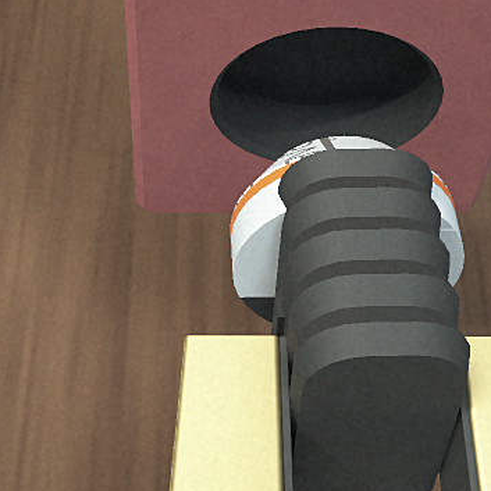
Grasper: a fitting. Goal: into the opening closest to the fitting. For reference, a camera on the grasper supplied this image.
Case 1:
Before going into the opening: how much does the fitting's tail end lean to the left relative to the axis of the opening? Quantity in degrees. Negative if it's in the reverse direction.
-2.1

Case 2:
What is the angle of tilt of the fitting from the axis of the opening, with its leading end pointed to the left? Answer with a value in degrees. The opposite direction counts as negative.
+2.1
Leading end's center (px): (336, 187)
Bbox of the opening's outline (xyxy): [218, 33, 435, 161]
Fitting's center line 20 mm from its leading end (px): (356, 329)
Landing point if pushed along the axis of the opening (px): (331, 124)
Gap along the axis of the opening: 0.0093 m
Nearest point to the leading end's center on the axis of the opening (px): (331, 165)

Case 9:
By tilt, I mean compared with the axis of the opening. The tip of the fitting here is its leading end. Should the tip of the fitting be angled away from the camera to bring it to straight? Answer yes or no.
no
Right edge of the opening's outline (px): (435, 92)
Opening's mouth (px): (326, 102)

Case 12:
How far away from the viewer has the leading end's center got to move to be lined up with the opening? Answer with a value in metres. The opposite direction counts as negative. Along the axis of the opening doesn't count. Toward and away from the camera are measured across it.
-0.0048

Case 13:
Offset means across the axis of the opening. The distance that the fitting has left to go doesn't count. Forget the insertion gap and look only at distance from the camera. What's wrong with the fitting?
Too far from the camera.
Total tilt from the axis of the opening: 8.3°
